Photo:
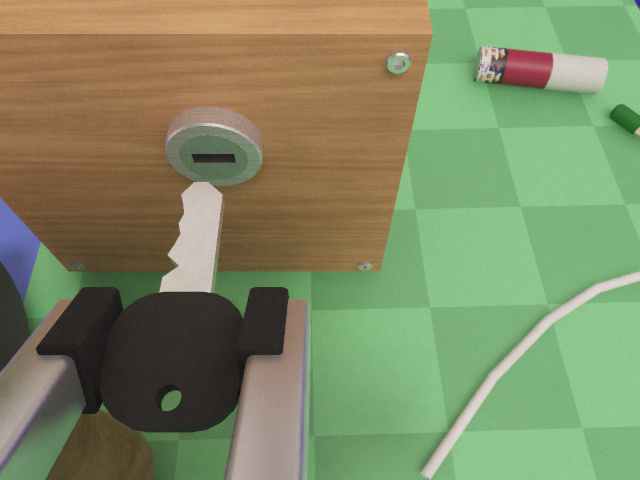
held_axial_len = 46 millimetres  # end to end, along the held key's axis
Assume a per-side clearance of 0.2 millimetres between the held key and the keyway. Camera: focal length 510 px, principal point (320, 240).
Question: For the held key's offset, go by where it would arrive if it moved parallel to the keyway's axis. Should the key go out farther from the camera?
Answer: Yes
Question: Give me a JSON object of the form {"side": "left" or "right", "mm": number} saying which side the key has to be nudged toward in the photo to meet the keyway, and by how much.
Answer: {"side": "right", "mm": 1.5}
